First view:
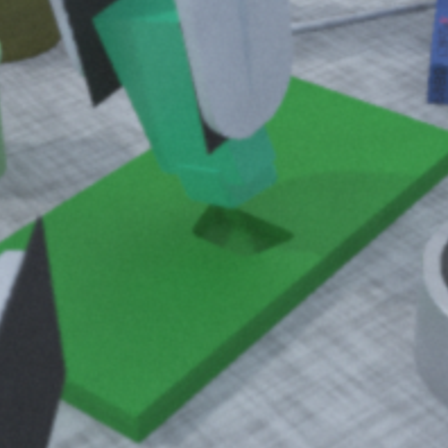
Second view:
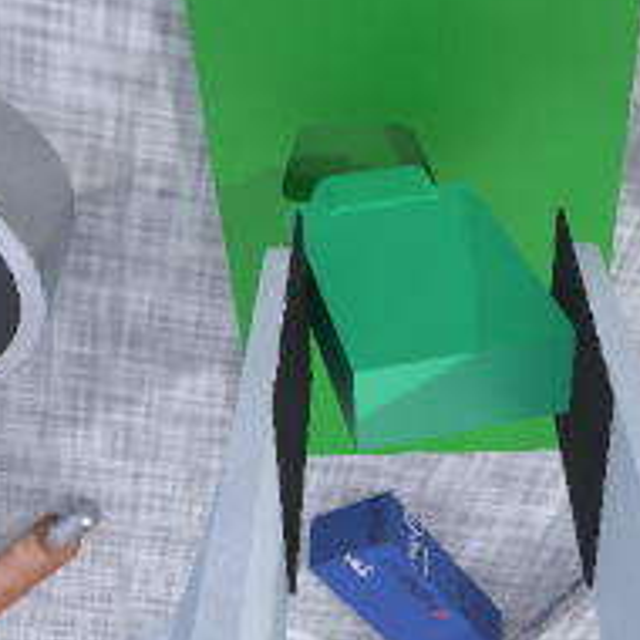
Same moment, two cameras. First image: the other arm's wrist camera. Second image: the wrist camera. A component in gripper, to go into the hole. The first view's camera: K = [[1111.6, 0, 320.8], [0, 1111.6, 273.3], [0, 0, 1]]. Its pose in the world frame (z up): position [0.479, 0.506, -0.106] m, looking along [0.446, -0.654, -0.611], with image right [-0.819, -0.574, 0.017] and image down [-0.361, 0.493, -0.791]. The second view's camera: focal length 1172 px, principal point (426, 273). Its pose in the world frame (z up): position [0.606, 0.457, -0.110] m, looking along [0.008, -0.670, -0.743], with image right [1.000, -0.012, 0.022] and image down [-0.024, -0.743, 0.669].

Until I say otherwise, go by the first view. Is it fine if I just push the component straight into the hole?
Not yet. Tilt the component's tail end 18 degrees right and 3 degrees towards the camera, pivoting on its tip. Turn it 2 degrees counterclockwise, as seen from its tail end. Shift the component 1.5 mm right and 1.2 mm towards the camera. Then slide it straight in.
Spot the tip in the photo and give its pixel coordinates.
(227, 188)
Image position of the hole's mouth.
(236, 230)
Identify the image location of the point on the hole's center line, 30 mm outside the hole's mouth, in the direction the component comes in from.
(232, 100)
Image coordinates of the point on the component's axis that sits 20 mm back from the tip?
(192, 102)
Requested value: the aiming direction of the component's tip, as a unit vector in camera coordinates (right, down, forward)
[0.29, 0.77, 0.57]
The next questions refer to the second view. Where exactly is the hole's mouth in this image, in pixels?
(357, 163)
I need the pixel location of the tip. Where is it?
(370, 207)
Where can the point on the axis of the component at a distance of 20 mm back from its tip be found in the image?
(413, 288)
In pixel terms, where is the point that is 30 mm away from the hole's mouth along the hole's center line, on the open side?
(351, 318)
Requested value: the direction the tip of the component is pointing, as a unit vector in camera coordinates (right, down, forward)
[-0.28, -0.51, 0.81]
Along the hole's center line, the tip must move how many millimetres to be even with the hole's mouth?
9.6 mm
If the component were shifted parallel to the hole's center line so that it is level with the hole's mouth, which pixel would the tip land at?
(371, 163)
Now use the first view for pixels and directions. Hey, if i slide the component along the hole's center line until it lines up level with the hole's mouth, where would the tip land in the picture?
(229, 227)
